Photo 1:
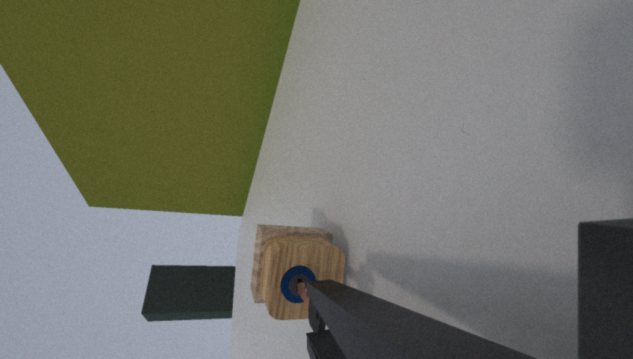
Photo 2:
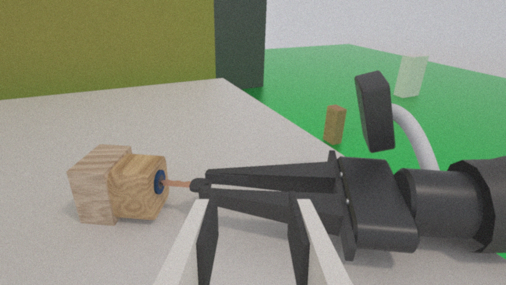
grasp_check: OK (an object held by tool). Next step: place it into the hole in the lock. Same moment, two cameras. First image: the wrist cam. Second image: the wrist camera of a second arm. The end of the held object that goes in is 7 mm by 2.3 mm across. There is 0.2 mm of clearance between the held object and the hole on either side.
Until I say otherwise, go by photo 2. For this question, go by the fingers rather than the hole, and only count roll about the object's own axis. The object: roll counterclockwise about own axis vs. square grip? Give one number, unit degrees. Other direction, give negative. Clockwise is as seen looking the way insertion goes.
-6
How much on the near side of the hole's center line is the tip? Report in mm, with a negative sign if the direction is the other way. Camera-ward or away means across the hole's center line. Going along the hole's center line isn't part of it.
0.0
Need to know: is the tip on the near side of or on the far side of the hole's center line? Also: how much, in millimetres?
0.0 mm
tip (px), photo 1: (299, 285)
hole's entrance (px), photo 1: (299, 285)
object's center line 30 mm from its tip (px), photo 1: (313, 305)
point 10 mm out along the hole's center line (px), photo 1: (303, 290)
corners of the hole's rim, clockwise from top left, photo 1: (297, 278), (302, 278), (300, 291), (296, 291)
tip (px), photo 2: (161, 182)
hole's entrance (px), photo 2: (161, 182)
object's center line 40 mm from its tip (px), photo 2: (205, 185)
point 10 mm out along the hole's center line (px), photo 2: (172, 182)
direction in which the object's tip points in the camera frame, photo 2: [-0.99, -0.07, 0.08]
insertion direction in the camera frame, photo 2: [-1.00, -0.06, 0.07]
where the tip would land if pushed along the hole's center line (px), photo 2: (161, 182)
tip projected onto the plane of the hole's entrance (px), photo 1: (299, 285)
